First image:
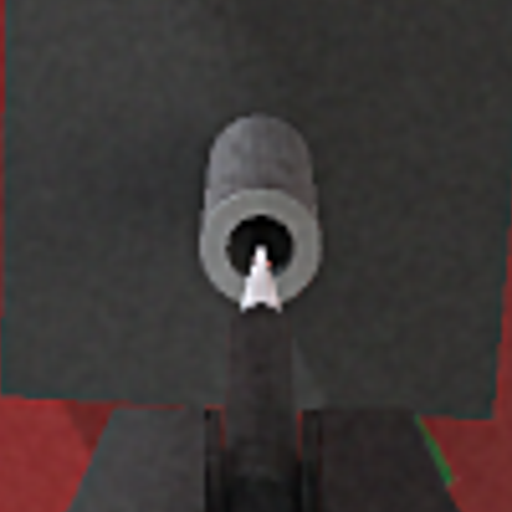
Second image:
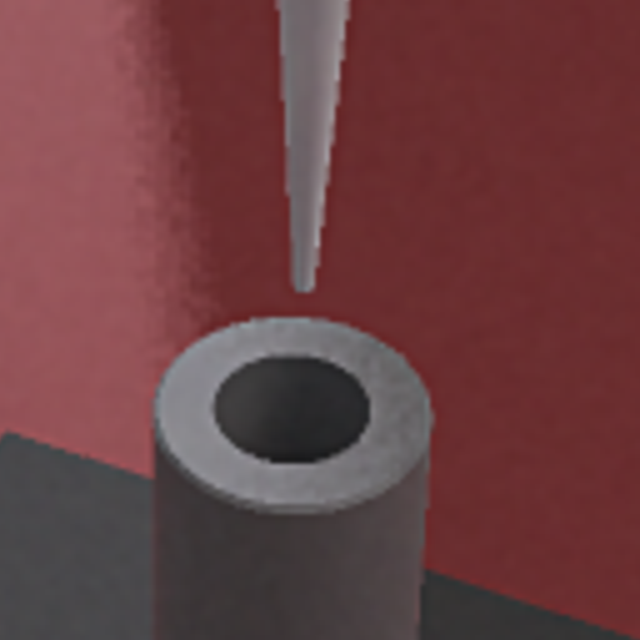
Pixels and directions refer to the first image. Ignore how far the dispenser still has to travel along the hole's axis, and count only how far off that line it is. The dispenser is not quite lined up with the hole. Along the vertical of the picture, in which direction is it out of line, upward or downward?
Upward
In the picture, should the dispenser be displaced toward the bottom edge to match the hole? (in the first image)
Yes
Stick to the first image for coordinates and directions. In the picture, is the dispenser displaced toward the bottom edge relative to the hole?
No
